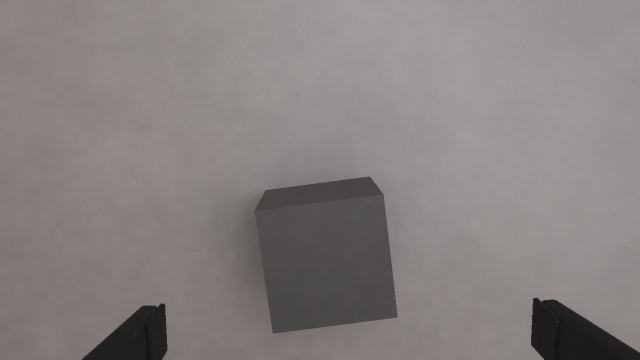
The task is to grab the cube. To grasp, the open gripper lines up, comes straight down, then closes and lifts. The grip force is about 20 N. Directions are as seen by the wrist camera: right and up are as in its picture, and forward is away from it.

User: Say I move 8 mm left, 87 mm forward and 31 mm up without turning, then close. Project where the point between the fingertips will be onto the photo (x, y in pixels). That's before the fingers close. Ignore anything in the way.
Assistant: [322, 201]

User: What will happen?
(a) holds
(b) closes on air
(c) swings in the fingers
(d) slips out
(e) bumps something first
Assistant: a

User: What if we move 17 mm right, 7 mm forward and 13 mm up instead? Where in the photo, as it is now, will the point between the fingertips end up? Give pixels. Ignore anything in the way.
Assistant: [405, 273]

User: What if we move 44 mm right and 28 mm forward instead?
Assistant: [475, 302]
